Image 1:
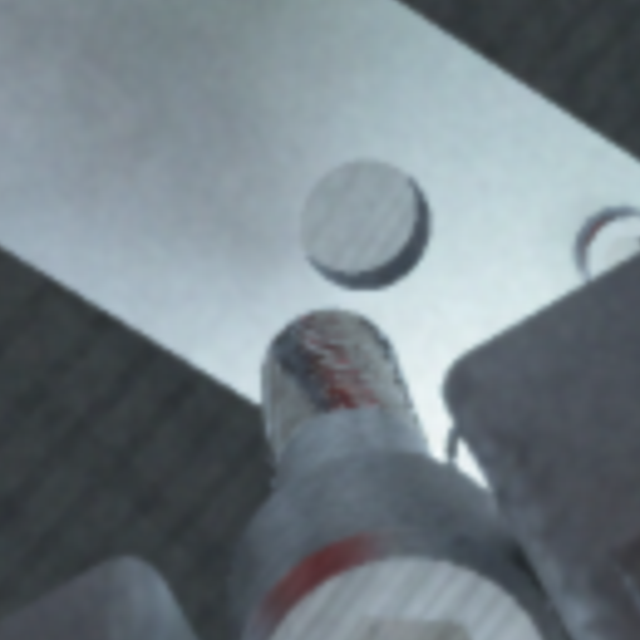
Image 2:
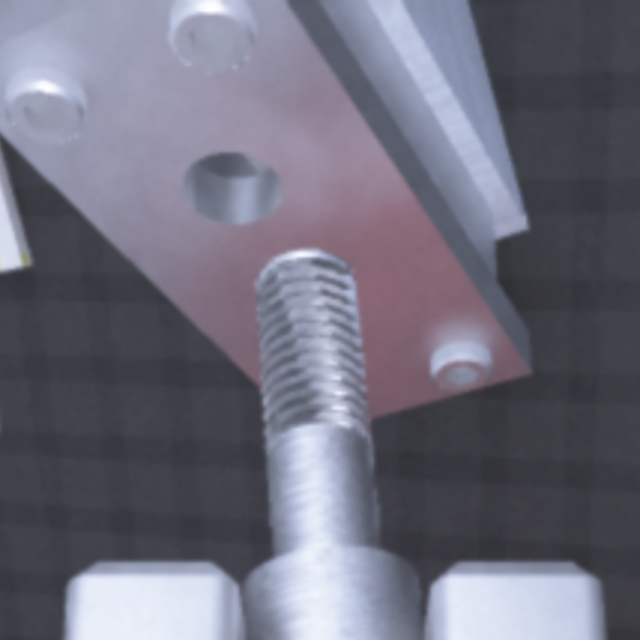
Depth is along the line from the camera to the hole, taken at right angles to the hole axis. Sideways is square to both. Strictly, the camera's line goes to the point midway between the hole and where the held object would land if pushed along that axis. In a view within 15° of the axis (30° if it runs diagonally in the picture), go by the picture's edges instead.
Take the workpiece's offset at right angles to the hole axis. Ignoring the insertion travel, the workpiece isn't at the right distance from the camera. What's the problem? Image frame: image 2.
It's too close to the camera.

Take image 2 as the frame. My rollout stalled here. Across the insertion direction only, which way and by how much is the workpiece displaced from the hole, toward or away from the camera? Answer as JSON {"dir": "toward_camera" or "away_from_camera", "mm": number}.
{"dir": "toward_camera", "mm": 3.5}

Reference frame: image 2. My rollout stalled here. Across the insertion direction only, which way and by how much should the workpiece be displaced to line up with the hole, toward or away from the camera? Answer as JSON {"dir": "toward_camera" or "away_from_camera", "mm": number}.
{"dir": "away_from_camera", "mm": 3.5}

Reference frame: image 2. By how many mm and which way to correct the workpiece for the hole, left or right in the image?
6.0 mm left

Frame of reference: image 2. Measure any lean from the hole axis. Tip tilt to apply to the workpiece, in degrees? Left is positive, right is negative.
-4°

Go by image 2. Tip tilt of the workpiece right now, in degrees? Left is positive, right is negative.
+4°

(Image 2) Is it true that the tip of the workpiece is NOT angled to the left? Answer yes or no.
no
